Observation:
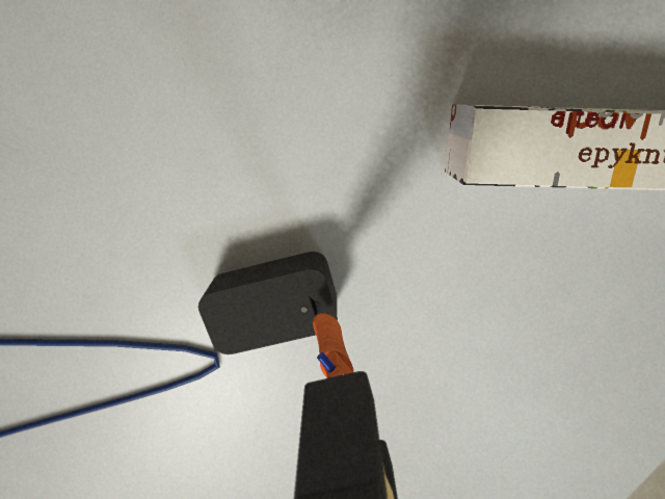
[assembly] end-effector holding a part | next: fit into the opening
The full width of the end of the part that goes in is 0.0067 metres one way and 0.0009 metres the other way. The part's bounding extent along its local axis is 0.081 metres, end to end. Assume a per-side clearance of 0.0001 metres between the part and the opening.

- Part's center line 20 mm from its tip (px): x=328, y=334
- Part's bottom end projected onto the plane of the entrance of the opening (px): x=322, y=304
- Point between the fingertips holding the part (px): x=350, y=426
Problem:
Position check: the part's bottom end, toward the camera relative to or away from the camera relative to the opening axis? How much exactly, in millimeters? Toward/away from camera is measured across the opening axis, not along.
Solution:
Toward, 1.2 mm
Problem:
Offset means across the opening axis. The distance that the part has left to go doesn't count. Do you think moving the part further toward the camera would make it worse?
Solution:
Yes
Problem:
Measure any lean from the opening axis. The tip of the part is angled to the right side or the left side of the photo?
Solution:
It is angled to the left side.
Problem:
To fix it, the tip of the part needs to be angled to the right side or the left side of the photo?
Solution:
It needs to be angled to the right side.
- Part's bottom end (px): x=322, y=306
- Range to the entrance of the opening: 15.0 cm
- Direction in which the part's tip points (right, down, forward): [-0.12, -0.27, 0.96]
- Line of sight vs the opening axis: 27°
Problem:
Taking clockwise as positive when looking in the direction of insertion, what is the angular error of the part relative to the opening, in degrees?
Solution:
-21°
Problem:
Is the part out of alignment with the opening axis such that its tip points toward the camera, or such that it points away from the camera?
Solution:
Away
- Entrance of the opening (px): x=314, y=306
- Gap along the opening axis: 2.0 mm
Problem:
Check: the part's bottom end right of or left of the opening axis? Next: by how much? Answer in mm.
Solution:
Right, 2.6 mm
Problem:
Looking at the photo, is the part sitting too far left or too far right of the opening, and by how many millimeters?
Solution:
Too far right, 2.6 mm
